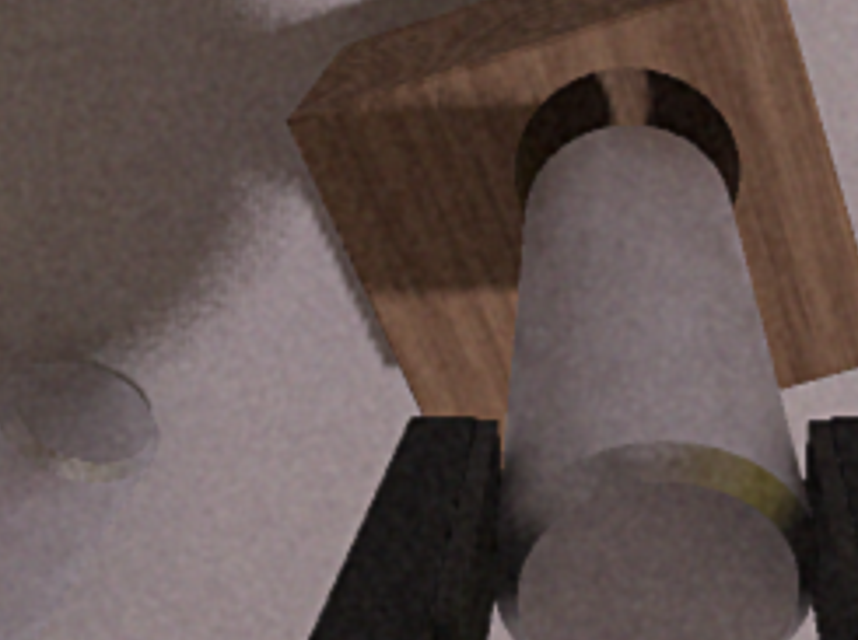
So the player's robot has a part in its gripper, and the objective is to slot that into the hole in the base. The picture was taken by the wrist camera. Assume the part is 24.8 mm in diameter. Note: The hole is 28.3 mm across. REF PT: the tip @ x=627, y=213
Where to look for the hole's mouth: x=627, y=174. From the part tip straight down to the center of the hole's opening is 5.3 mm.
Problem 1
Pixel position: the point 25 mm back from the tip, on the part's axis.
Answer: x=636, y=321

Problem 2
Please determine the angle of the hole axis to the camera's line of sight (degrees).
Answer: 23

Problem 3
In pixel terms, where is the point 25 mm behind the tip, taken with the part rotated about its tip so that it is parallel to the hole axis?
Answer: x=627, y=315

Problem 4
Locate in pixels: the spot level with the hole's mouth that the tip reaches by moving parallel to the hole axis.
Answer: x=628, y=195

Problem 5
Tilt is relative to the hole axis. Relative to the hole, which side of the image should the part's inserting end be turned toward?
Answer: Right

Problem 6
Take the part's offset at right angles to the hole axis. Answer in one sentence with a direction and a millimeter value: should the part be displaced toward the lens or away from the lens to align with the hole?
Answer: It should be displaced 2.8 mm toward the lens.

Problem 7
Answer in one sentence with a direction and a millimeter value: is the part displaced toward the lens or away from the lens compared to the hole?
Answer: It is displaced 2.8 mm away from the lens.

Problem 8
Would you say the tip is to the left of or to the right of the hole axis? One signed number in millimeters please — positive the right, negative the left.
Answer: +0.1

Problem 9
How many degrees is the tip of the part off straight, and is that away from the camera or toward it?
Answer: 2°, toward the camera

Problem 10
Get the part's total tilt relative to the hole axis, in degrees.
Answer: 3
